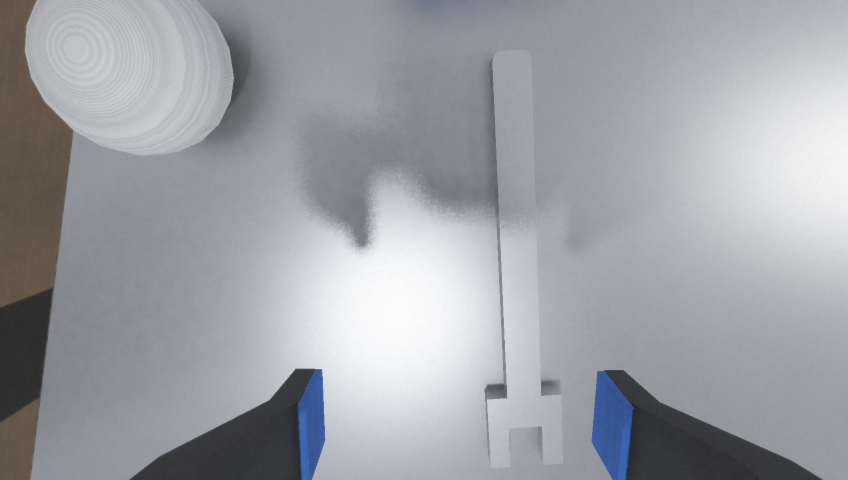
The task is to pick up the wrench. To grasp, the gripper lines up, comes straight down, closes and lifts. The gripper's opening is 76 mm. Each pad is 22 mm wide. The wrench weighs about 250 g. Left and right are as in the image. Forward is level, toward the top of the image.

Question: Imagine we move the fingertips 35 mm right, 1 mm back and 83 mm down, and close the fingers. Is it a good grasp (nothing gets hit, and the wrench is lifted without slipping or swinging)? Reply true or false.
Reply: true

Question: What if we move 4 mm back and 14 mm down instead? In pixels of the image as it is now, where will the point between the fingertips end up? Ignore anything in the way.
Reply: (455, 392)

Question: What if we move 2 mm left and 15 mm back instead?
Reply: (451, 452)

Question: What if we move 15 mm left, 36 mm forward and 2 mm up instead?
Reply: (405, 286)

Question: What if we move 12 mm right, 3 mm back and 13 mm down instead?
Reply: (494, 392)

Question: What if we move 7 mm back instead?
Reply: (458, 427)

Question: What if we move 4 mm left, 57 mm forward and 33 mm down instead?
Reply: (442, 191)
